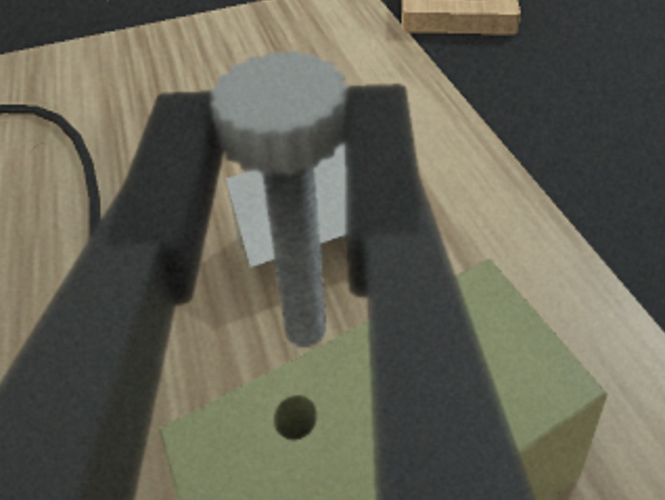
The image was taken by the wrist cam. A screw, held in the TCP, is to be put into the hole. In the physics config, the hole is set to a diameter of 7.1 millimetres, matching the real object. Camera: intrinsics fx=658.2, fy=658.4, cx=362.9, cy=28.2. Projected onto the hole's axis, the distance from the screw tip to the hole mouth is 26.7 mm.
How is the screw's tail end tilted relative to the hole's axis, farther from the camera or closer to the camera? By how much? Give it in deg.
farther, 1 degree
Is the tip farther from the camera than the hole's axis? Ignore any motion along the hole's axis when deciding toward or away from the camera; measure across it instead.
no
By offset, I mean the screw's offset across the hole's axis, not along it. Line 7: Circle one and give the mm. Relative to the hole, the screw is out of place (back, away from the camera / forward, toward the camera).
Forward, toward the camera, 2.4 mm
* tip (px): (305, 329)
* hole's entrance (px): (295, 417)
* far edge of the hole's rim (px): (293, 395)
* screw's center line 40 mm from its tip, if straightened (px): (281, 105)
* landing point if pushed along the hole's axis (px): (316, 427)
